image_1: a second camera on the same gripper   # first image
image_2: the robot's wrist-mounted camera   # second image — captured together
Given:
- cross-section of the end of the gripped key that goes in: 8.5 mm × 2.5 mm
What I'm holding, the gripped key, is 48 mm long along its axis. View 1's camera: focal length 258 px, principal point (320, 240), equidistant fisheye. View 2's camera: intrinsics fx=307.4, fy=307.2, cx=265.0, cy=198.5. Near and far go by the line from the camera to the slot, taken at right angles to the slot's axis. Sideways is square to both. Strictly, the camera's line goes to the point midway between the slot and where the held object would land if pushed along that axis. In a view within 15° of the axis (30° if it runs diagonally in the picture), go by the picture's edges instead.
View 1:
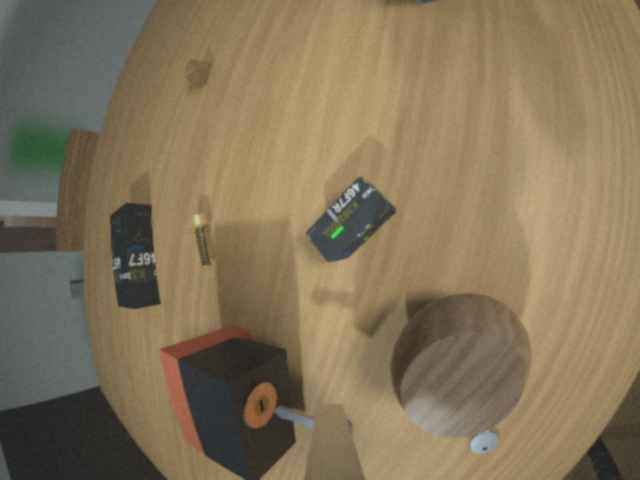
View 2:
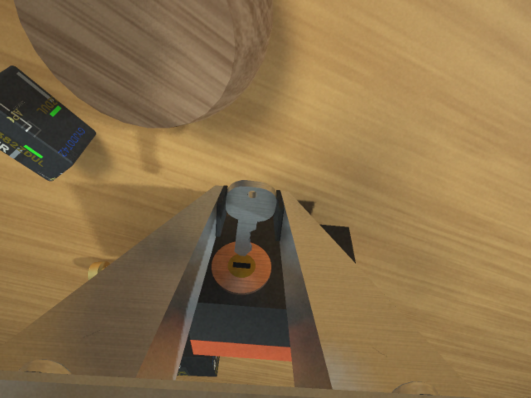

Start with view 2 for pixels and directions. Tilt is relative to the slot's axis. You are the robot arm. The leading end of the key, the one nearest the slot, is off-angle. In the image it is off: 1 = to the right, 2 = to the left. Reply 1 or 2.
2
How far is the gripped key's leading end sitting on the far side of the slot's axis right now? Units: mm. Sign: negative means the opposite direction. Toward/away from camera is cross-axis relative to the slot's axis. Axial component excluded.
+0.7
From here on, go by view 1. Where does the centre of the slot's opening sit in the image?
(261, 405)
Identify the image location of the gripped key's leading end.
(275, 409)
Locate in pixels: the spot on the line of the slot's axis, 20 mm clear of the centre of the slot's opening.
(289, 415)
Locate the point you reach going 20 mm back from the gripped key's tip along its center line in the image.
(305, 420)
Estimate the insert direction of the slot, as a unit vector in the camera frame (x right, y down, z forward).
[-0.90, 0.04, 0.44]
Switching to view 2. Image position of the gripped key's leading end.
(242, 253)
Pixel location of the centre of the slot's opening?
(241, 265)
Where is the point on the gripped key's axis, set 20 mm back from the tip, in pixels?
(246, 229)
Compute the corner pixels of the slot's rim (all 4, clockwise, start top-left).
(233, 261), (250, 263), (250, 268), (232, 267)
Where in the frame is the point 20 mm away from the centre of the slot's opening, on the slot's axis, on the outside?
(243, 242)
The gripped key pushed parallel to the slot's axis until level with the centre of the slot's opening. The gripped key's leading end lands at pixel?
(241, 264)
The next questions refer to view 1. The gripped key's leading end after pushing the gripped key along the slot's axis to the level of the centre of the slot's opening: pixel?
(262, 405)
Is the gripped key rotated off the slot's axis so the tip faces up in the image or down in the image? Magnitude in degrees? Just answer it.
3 degrees up
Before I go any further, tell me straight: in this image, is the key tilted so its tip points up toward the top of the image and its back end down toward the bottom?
Yes
